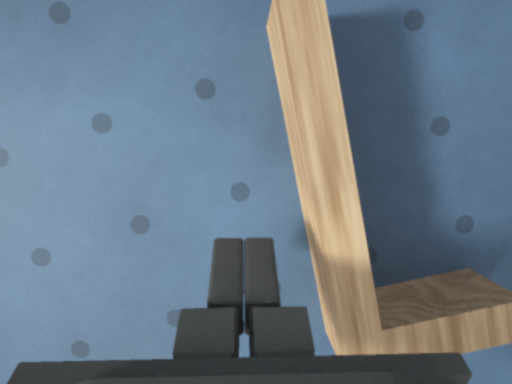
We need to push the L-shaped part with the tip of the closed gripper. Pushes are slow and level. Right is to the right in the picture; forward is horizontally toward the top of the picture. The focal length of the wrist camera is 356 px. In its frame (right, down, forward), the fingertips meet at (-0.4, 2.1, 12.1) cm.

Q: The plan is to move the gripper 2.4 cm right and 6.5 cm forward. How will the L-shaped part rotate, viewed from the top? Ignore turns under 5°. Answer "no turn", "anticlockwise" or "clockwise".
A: clockwise

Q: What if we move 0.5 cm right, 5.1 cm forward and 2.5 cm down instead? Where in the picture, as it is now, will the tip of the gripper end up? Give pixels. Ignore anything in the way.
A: (254, 107)

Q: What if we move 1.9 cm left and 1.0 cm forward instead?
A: (186, 223)
